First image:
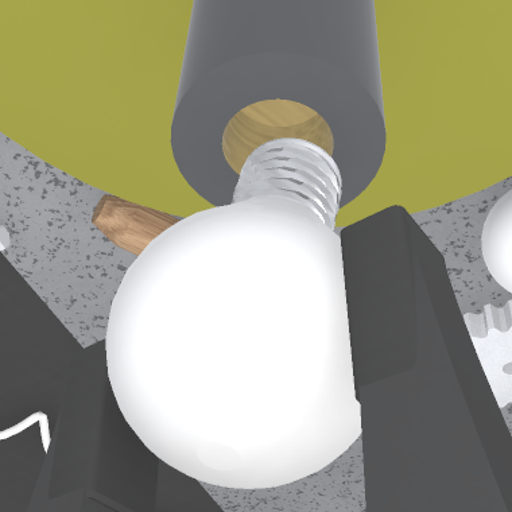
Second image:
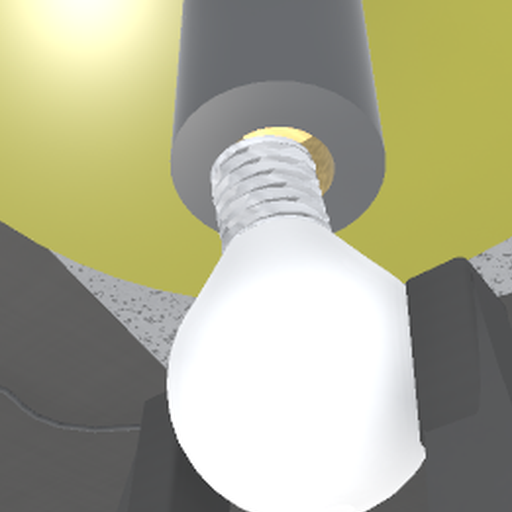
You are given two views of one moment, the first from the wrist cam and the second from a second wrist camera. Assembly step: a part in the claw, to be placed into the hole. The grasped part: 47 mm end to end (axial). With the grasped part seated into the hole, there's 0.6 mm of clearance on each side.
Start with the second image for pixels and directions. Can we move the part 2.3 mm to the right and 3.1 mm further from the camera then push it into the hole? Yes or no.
No. Swing the part's back end 8 degrees to the left and 6 degrees nearer to the camera, pivoting on its leading end. Then make that move, and push it straight in.
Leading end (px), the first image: (292, 179)
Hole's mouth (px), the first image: (277, 145)
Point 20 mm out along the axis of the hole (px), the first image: (272, 251)
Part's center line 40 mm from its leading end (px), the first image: (233, 401)
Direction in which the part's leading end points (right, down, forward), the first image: [0.19, -0.66, 0.73]
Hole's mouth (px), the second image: (278, 171)
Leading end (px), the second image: (261, 170)
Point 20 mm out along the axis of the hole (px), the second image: (283, 283)
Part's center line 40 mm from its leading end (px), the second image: (321, 450)
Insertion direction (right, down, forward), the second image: [-0.05, -0.80, 0.60]
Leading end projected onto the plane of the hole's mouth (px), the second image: (261, 154)
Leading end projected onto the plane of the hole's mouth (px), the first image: (292, 164)
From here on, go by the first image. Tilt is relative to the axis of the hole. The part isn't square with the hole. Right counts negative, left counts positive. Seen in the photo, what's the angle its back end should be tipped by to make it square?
-8°
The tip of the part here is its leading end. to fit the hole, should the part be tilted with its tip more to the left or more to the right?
left
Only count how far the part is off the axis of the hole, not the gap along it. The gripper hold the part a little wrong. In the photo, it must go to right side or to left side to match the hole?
Left side
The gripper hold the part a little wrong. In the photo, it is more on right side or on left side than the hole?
Right side
